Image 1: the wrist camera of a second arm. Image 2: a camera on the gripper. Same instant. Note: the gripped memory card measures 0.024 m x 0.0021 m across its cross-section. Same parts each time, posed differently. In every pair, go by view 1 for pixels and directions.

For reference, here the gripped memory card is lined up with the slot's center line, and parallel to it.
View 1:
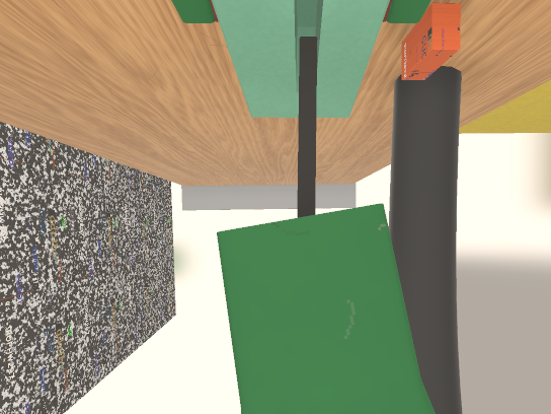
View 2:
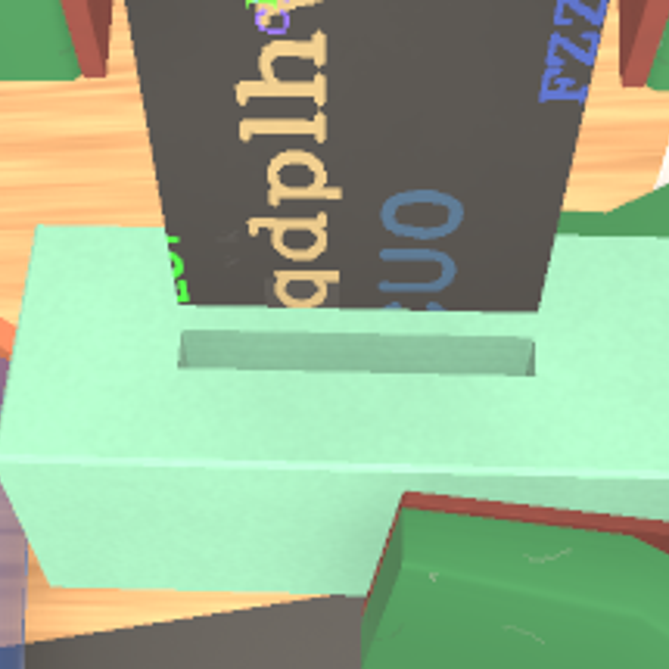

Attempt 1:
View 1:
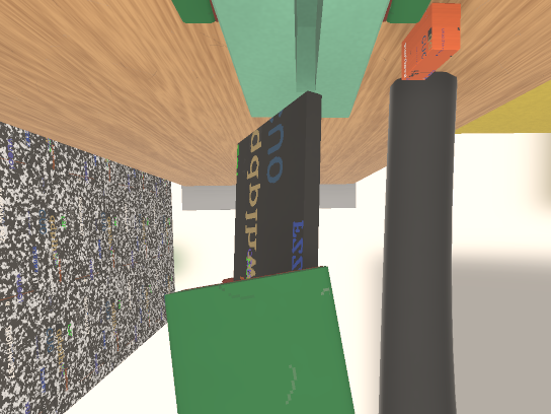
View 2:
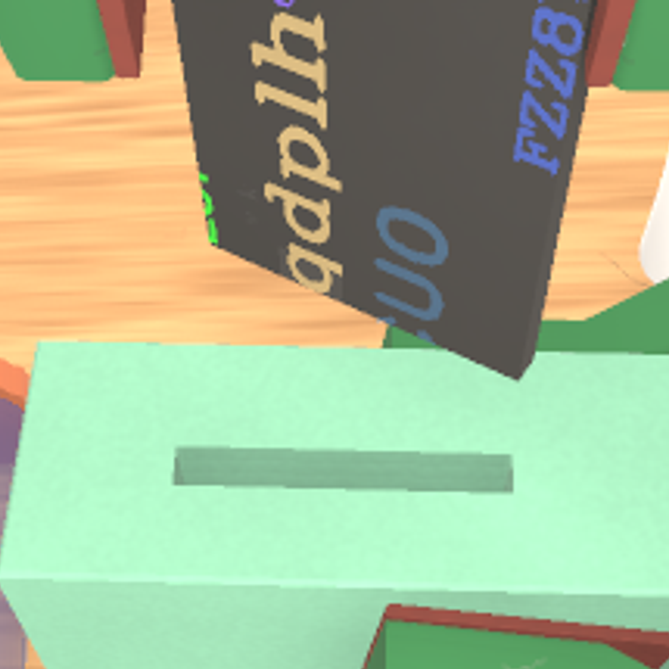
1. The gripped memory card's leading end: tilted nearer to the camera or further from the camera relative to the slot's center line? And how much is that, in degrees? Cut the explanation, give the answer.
nearer, 1°

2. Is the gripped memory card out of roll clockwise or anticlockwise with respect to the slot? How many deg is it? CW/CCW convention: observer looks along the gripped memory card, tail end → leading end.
clockwise, 30°

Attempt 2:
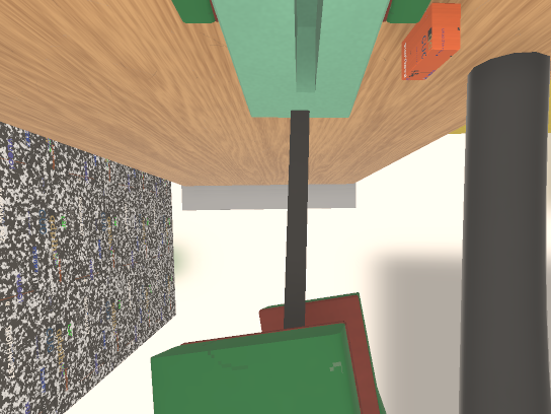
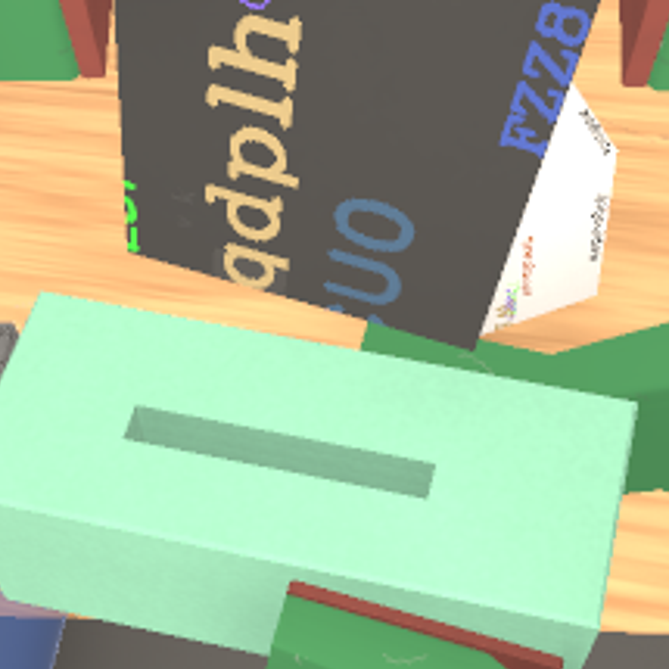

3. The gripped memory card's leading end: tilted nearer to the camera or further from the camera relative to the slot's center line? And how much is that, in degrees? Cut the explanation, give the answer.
further, 8°

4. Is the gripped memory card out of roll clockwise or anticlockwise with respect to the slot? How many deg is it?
0°

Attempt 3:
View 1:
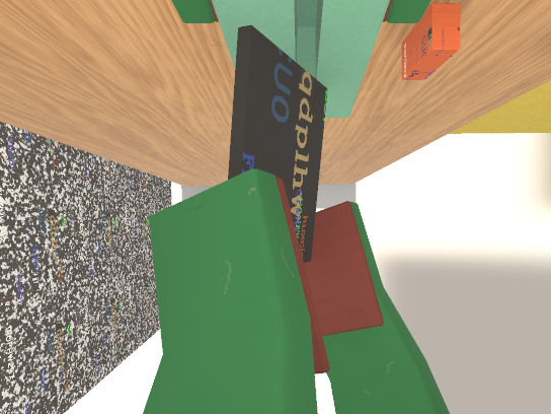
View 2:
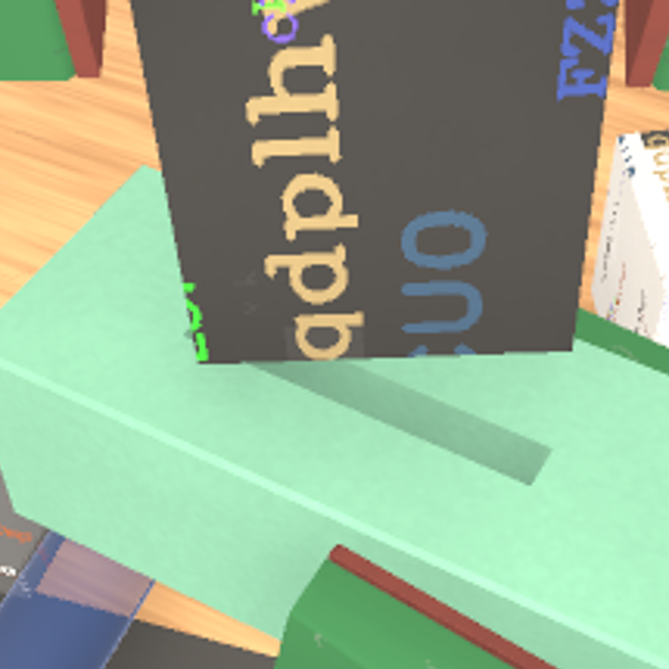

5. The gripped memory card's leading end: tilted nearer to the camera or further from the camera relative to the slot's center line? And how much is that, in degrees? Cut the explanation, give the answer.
nearer, 9°

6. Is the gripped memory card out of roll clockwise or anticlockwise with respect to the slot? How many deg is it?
anticlockwise, 27°

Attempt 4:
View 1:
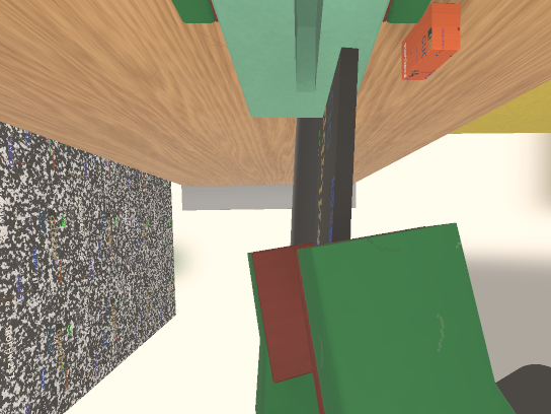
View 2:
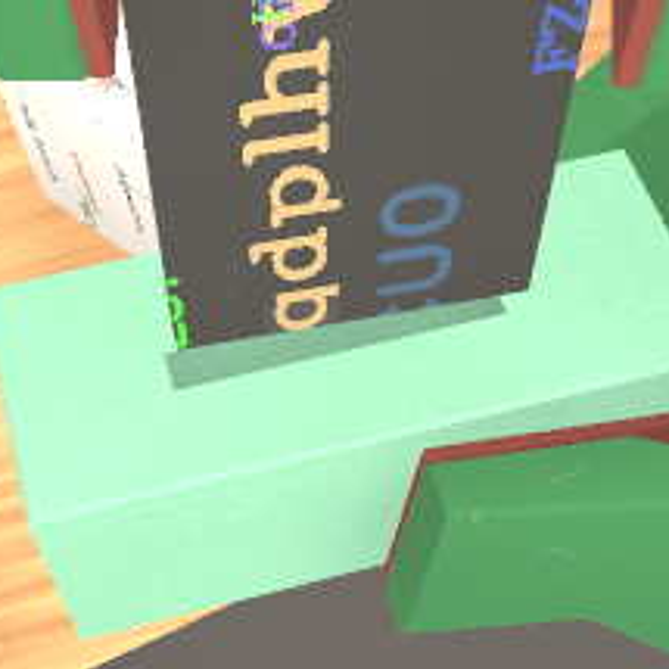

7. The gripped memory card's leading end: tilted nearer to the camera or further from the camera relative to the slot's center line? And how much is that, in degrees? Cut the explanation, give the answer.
further, 2°

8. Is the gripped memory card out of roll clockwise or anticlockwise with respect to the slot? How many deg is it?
clockwise, 3°

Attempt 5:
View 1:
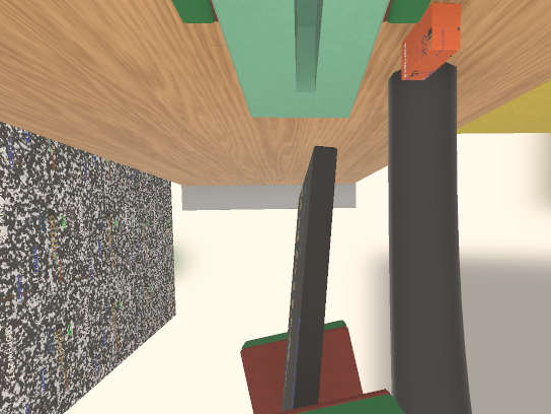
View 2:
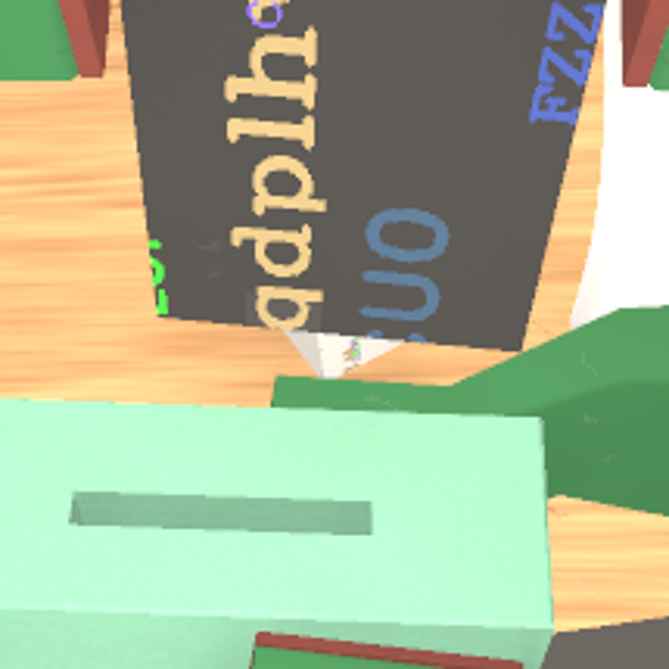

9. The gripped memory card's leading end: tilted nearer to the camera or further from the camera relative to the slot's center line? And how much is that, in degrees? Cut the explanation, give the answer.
further, 1°

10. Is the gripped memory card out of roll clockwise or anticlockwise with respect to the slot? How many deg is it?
clockwise, 3°
